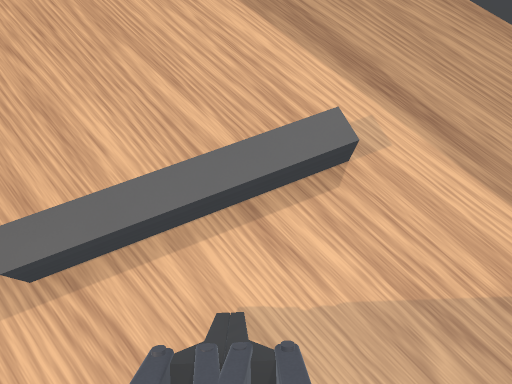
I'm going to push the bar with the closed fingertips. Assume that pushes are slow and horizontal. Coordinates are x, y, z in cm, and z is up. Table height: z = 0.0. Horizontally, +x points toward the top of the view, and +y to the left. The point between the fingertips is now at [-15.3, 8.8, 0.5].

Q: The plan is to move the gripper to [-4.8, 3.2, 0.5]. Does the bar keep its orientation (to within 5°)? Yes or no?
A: No

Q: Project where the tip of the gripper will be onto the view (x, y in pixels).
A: [340, 116]
